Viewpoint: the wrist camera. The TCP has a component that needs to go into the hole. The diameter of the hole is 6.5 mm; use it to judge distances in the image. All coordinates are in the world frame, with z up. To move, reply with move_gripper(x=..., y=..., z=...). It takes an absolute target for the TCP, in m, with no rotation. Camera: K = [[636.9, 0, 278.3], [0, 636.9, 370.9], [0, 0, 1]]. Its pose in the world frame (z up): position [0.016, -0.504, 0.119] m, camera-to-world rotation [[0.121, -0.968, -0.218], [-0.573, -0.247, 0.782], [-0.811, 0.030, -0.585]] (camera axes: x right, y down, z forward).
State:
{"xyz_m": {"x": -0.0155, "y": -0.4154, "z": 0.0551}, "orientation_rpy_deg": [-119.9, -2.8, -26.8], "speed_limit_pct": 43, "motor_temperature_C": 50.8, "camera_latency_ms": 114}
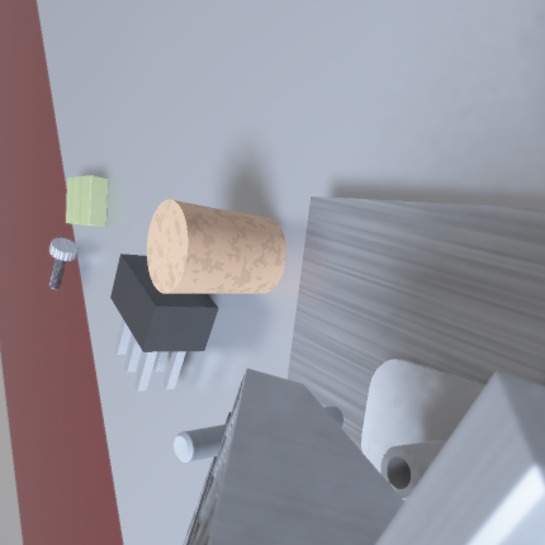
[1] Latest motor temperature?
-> 50.8 C
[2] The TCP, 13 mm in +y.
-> move_gripper(x=-0.0155, y=-0.4024, z=0.0551)
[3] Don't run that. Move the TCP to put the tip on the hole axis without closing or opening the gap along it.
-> move_gripper(x=-0.0259, y=-0.4218, z=0.0551)
